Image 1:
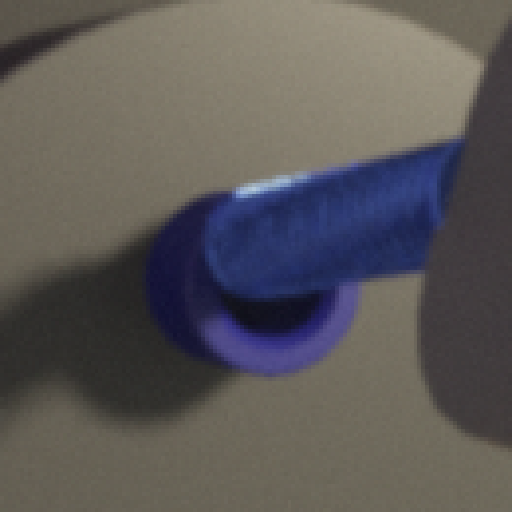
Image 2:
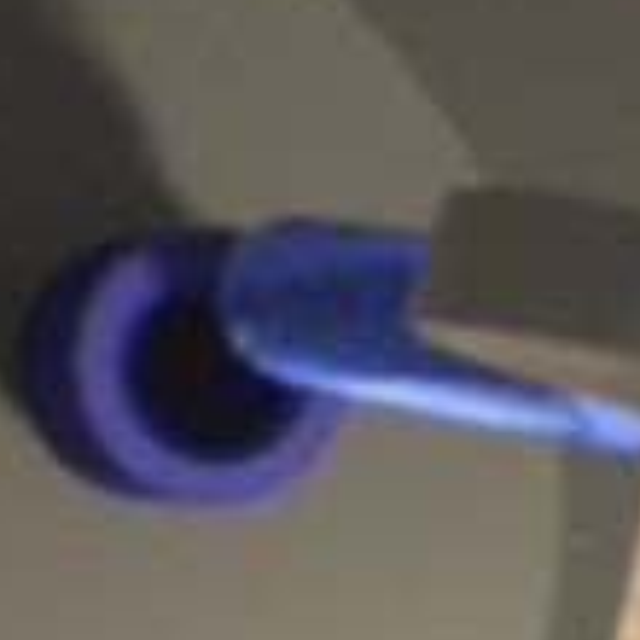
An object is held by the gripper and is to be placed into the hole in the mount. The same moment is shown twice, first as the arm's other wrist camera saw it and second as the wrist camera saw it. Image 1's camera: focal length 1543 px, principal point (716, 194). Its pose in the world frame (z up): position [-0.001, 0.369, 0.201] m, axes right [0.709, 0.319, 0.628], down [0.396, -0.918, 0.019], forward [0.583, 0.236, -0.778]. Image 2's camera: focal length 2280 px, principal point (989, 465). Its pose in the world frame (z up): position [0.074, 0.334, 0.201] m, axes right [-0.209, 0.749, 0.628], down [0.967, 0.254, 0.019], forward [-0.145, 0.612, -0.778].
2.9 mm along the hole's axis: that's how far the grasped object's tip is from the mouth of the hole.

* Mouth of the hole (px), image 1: (278, 284)
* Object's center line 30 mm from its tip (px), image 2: (598, 348)
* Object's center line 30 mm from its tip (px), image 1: (456, 203)
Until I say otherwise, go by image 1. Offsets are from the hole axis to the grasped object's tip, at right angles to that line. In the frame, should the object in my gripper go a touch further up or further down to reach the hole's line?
down
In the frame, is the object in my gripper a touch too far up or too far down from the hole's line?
up
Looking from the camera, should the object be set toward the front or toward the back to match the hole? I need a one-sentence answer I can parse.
It should be set toward the back.
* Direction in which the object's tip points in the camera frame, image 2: [-0.74, -0.14, 0.65]
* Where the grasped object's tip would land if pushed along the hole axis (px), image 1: (239, 243)
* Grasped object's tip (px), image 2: (288, 295)
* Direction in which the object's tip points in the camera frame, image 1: [-0.73, 0.13, 0.67]
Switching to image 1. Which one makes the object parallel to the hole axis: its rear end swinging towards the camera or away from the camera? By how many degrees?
Towards, 7 degrees
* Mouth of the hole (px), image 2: (217, 365)
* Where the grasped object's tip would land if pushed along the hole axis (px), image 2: (270, 296)
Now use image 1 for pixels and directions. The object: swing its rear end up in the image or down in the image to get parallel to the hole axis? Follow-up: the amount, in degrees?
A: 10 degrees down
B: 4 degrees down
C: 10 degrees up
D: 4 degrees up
A
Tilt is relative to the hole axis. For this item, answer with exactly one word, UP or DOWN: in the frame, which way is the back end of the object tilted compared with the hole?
UP
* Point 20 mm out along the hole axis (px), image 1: (375, 299)
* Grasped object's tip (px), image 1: (251, 244)
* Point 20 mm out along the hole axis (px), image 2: (352, 359)
